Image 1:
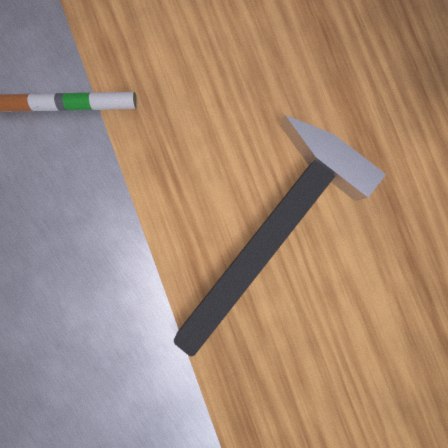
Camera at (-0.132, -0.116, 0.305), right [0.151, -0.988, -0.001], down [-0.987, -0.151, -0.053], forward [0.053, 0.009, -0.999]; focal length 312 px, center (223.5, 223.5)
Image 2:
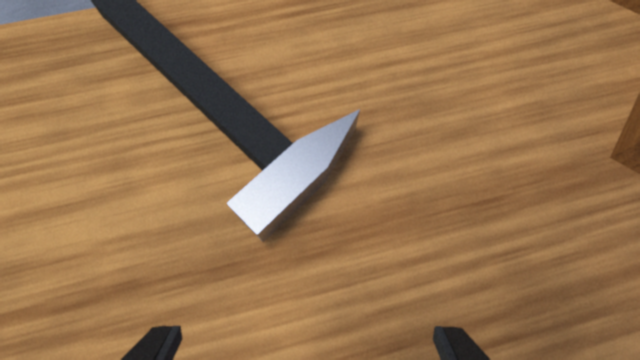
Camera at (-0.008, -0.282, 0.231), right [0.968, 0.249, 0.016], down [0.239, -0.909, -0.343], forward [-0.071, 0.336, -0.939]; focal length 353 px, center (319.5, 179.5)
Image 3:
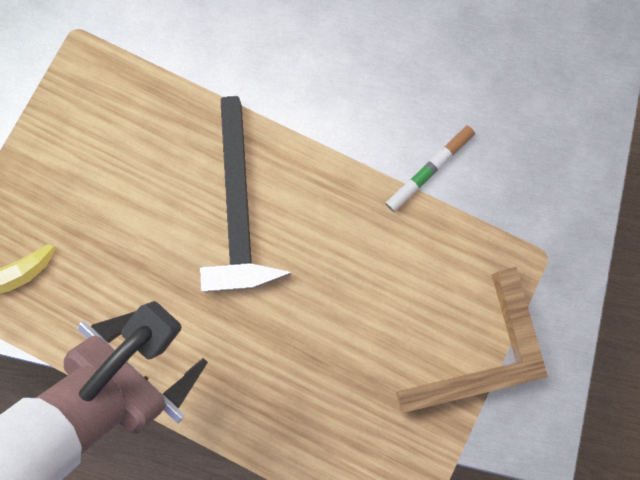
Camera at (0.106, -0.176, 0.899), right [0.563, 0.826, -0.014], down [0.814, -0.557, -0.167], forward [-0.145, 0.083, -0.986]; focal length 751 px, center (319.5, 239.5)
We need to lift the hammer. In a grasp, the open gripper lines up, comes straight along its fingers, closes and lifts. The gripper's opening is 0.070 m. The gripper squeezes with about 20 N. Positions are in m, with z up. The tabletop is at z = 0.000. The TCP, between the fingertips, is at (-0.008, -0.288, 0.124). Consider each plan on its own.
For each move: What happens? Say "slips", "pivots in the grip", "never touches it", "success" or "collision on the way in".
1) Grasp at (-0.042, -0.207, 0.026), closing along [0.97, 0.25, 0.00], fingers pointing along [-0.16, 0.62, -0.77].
slips
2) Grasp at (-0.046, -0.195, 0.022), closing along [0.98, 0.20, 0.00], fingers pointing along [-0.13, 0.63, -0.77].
slips
